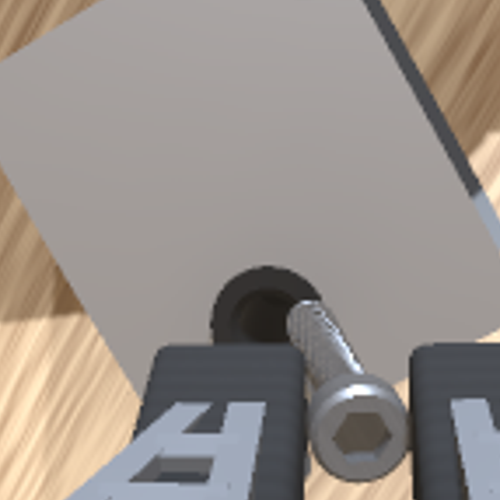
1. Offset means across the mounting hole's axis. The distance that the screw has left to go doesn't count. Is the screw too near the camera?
Yes
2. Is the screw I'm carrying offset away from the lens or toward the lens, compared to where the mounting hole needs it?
It's offset toward the lens.
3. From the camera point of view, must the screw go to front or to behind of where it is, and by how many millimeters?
To behind, 2 mm
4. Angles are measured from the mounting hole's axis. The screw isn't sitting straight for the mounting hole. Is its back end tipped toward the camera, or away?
Toward
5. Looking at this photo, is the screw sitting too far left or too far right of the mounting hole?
It's sitting too far right.
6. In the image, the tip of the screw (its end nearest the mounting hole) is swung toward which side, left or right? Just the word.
left
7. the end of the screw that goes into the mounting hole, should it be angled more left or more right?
right
